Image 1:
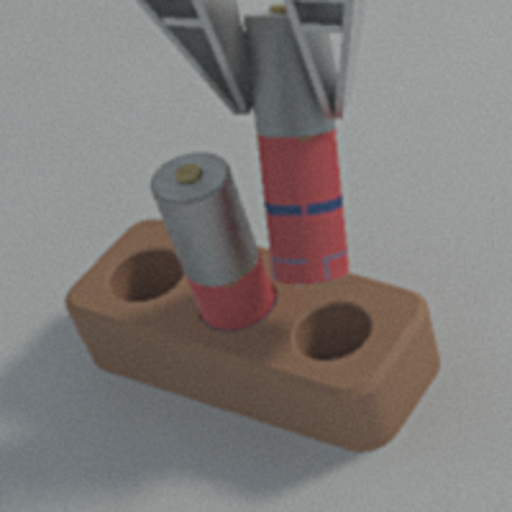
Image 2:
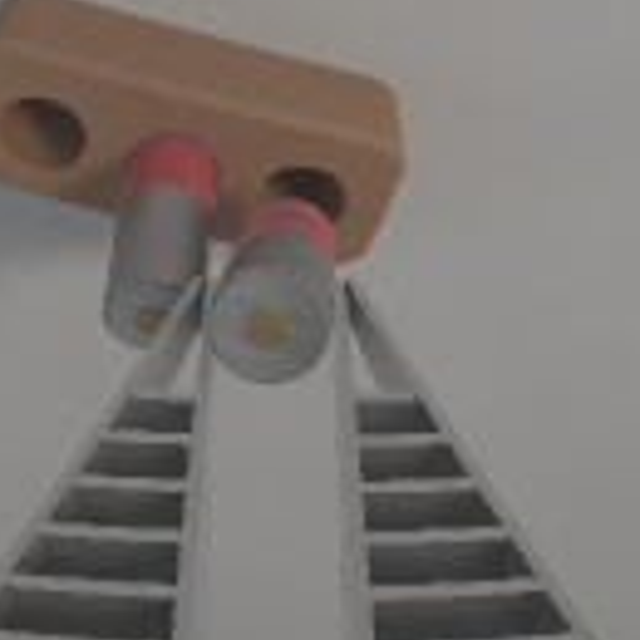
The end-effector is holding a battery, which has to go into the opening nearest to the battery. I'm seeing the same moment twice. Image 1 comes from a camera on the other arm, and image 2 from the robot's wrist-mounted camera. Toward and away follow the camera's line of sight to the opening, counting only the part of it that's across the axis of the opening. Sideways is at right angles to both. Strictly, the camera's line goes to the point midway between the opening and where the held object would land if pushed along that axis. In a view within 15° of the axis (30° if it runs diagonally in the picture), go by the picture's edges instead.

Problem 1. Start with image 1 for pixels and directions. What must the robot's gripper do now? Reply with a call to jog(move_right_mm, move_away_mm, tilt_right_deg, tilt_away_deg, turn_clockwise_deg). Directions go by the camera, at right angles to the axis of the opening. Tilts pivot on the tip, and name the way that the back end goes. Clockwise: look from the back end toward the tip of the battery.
jog(0.5, -3.2, -11, -29, 0)
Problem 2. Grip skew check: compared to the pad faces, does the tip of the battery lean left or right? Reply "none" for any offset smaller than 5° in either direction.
none
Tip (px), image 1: (311,275)
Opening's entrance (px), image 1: (332,330)
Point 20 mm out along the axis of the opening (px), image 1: (309,260)
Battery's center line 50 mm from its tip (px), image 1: (283,11)
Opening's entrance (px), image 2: (300,203)
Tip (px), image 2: (288,242)
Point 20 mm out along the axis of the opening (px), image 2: (302,285)
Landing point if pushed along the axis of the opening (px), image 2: (288,191)
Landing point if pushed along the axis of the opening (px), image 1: (325,320)
